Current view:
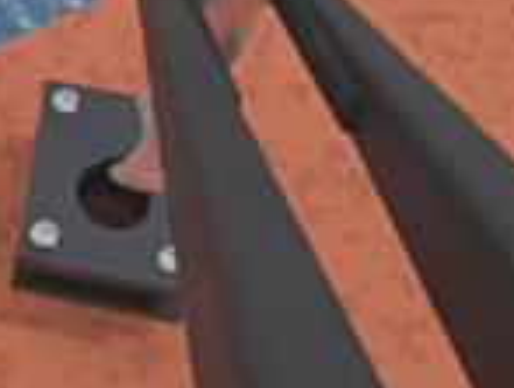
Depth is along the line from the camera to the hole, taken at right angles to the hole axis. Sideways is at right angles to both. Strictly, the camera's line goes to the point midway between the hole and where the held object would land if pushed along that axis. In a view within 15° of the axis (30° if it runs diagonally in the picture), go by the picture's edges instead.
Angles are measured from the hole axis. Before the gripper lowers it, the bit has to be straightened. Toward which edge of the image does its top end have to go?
Left
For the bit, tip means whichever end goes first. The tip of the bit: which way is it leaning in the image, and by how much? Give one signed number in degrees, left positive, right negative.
1.9°
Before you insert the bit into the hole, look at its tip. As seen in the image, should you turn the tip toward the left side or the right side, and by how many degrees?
The right side, 1.9 degrees
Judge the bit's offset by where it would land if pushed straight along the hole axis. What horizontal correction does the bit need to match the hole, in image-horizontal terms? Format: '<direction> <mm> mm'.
left 4 mm
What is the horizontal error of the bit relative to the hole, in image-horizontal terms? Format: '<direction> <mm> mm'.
right 4 mm
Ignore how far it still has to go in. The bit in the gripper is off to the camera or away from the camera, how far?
To the camera, 10 mm.
